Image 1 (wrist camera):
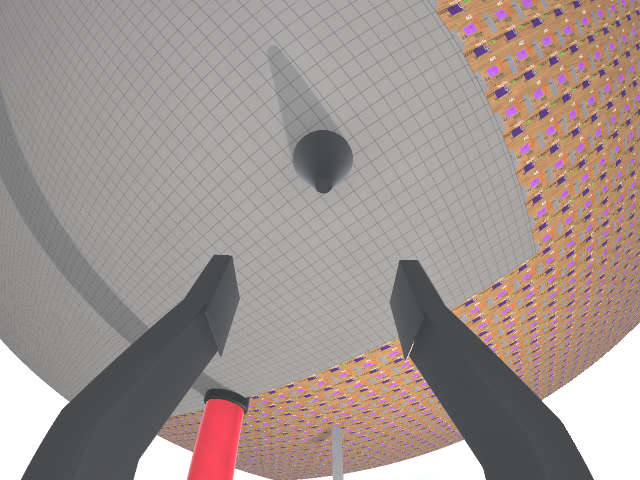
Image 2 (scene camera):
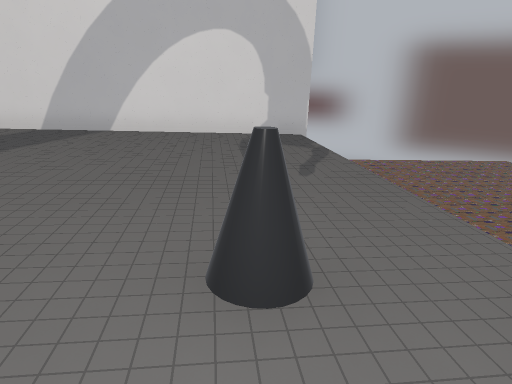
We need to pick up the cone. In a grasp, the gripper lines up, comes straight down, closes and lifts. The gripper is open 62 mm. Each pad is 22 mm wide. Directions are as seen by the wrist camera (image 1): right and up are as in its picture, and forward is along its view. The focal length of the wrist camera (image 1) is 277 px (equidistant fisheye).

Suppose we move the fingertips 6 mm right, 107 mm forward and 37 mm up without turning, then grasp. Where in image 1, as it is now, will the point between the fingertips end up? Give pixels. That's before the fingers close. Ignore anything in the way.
(324, 211)

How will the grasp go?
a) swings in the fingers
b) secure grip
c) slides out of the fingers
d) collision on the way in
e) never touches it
e

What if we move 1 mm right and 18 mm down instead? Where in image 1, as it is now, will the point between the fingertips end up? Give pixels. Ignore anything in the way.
(318, 327)

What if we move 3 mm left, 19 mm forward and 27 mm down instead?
(309, 331)

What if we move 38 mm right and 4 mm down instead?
(410, 288)

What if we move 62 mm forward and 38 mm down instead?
(317, 326)
